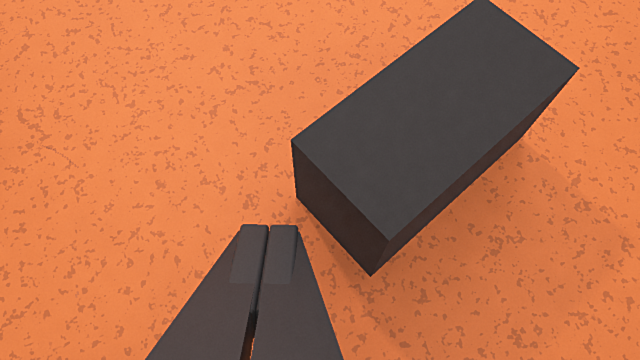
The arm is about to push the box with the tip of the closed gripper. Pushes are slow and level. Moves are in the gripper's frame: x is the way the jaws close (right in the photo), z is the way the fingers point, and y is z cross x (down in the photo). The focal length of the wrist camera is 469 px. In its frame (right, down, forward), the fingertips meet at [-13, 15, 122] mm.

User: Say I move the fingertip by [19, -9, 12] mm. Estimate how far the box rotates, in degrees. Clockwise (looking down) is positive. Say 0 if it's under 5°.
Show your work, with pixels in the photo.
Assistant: The push goes from [270, 237] to [343, 184].
In the photo, it goes mostly right.
The center of mass is at [424, 138]. Projected to the push's height, it's at [432, 120].
The push's line passes through the center of mass.
Pushing right, through the center of mass, slides it with almost no turn.
Answer: 0

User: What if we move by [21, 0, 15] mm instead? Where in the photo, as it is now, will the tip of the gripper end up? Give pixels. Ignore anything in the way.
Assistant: [347, 205]

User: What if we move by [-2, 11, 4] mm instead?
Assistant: [265, 260]

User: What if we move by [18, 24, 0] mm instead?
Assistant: [335, 306]
